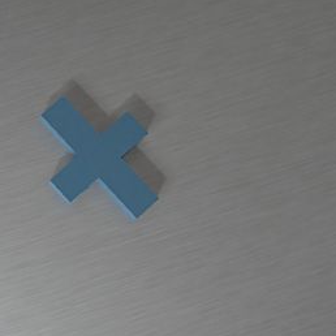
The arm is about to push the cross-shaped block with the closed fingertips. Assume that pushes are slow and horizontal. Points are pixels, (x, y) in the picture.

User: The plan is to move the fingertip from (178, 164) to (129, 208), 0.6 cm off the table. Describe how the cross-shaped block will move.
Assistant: It slides, and turns clockwise by about 25° (seen from above).
